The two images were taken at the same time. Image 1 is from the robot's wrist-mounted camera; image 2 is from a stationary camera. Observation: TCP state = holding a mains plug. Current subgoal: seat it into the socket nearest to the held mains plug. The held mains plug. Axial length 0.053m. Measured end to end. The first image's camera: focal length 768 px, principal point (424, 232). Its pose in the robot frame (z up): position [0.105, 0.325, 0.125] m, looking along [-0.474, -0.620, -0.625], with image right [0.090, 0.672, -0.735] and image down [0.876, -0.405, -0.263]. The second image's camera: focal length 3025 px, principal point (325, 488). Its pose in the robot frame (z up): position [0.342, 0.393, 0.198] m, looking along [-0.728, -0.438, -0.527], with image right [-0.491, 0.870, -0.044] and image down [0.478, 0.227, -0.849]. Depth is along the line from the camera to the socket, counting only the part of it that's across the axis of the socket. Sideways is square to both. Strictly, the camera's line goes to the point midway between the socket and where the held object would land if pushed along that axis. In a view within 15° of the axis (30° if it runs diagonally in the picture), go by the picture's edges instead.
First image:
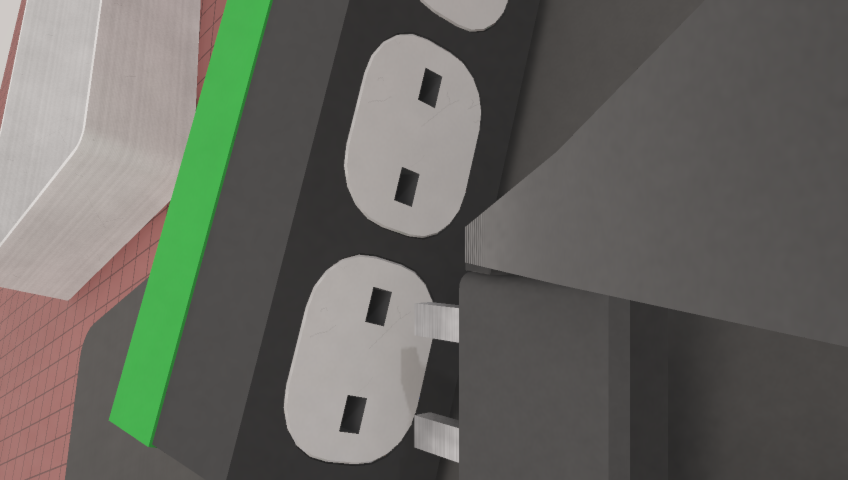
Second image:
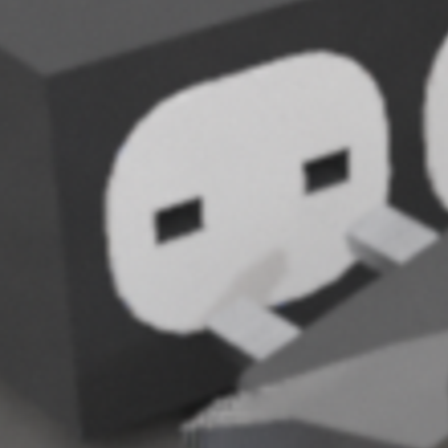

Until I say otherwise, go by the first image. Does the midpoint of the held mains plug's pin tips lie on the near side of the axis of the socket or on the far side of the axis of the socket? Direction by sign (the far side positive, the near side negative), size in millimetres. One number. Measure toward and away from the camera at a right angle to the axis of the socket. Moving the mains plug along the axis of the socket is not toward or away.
7.3
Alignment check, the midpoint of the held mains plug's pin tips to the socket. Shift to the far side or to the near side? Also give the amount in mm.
7.3 mm to the near side
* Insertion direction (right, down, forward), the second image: [-0.56, -0.42, 0.72]
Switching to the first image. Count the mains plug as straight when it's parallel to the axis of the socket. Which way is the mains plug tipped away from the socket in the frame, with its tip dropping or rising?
dropping
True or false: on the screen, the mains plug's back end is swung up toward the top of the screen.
True
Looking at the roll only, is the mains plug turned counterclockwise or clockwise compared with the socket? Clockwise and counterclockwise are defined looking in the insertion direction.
Counterclockwise
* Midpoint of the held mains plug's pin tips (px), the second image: (294, 273)
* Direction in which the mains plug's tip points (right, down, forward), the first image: [-0.63, 0.00, 0.77]
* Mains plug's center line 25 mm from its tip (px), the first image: (511, 394)
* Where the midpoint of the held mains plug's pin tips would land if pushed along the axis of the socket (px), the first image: (393, 366)
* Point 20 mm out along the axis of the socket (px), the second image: (343, 253)
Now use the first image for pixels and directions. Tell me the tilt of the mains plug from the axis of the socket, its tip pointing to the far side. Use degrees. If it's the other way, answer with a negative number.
1.0
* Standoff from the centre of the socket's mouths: 8.9 mm
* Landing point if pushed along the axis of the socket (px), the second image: (256, 247)
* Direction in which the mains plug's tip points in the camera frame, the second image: [-0.58, -0.39, 0.71]
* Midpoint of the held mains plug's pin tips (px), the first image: (420, 373)
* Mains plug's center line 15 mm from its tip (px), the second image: (365, 315)
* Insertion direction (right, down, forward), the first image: [-0.64, -0.03, 0.77]
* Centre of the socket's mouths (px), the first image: (366, 360)
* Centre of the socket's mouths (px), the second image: (253, 195)
